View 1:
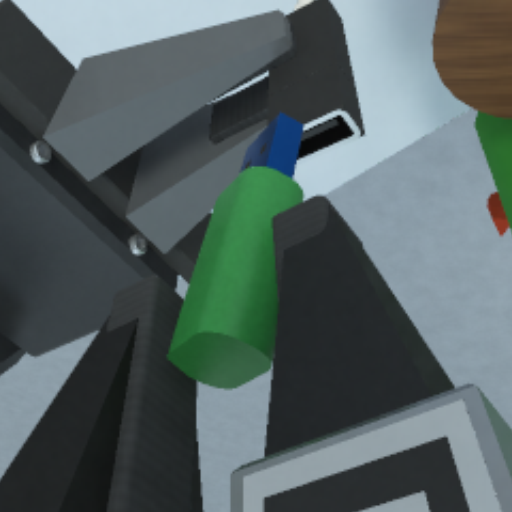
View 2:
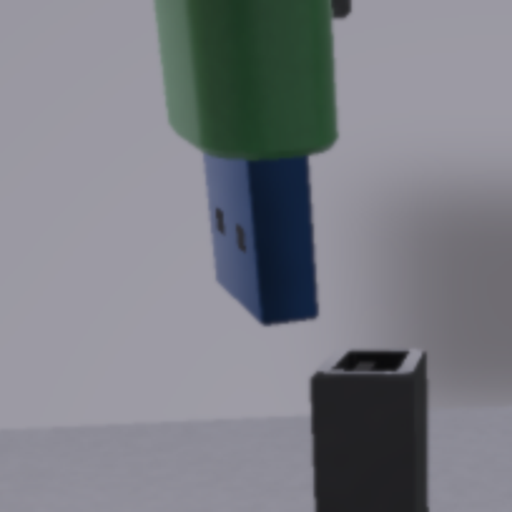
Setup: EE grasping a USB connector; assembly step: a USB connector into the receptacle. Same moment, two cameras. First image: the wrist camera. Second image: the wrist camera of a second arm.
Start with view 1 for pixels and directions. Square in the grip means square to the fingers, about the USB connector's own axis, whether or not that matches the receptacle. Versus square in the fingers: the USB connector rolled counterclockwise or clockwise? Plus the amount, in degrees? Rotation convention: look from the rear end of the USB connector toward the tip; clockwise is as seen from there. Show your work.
Across its tip, its midline runs from (262, 130) to (286, 143)
Square in the fingers, that would run from (267, 127) to (281, 145)
So it's rolled about 28° counterclockwise
Answer: Counterclockwise, 28°
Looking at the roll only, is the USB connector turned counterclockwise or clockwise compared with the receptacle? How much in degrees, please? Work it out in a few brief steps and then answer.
Across its tip, its midline runs from (262, 130) to (286, 143)
Matched to the receptacle, that would run from (267, 127) to (281, 145)
So it's rolled about 28° counterclockwise
Answer: Counterclockwise, 28°
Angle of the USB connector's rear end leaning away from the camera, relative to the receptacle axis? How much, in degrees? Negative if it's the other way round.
7
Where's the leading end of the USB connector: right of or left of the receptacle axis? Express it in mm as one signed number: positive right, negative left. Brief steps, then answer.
Tip at (274, 136), receptacle at (315, 138)
Gap along the axis ≈ 5.0 mm
Pushed straight in, it lands at (274, 117)
Its miss has a component of 40.2 px left
Scale that way ≈ 5.74 px/mm
Offset = 40.2 / 5.74 = 7.0 mm
Answer: -7.0
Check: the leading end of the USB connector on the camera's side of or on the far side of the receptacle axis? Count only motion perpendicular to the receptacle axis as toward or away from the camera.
Camera's side
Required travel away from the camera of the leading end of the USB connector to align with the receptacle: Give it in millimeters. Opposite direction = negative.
4.9
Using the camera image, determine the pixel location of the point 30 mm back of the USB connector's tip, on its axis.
(228, 316)
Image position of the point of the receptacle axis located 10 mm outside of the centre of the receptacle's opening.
(319, 180)
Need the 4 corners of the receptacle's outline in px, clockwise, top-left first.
(277, 142), (340, 113), (355, 134), (292, 162)
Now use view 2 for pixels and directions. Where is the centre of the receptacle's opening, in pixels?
(372, 360)
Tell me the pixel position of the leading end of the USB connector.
(266, 300)
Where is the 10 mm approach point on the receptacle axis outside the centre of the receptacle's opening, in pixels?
(369, 232)
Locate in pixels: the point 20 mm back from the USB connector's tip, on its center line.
(241, 16)
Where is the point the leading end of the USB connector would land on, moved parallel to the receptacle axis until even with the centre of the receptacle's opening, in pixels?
(269, 365)
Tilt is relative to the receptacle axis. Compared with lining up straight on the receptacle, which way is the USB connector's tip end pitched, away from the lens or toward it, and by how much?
Away from the lens, 13°
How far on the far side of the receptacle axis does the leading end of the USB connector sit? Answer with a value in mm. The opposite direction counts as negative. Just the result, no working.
-2.5
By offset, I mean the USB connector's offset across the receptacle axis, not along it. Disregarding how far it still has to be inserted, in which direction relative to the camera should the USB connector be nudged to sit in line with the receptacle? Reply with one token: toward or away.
away
